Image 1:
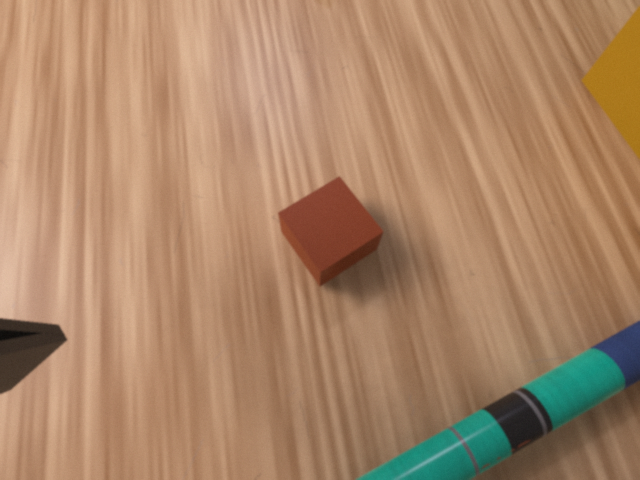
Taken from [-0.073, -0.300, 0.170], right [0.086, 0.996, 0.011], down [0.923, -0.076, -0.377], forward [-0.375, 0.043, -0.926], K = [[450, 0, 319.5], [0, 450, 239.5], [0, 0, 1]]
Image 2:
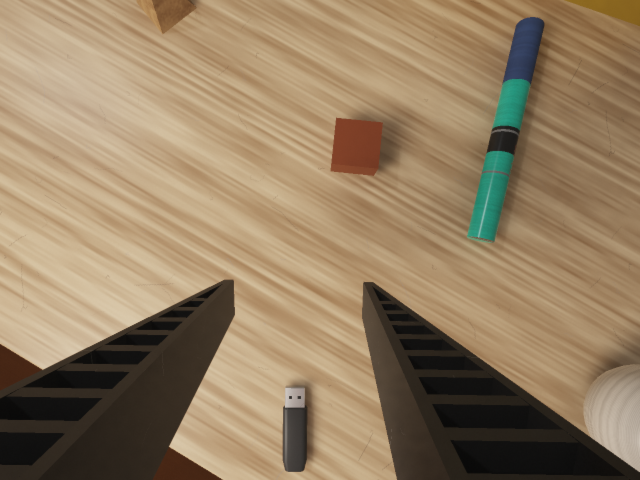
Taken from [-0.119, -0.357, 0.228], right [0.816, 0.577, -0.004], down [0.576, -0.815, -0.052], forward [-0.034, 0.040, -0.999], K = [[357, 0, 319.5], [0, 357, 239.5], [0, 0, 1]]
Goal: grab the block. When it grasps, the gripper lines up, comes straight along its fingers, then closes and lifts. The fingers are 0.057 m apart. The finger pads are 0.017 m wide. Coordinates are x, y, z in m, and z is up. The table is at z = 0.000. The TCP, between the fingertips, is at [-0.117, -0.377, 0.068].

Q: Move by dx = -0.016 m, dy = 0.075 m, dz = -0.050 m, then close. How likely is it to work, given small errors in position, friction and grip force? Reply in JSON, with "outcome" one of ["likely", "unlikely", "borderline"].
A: {"outcome": "borderline"}

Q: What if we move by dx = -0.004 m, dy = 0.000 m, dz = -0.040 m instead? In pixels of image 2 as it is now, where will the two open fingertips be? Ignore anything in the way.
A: [245, 285] and [348, 286]
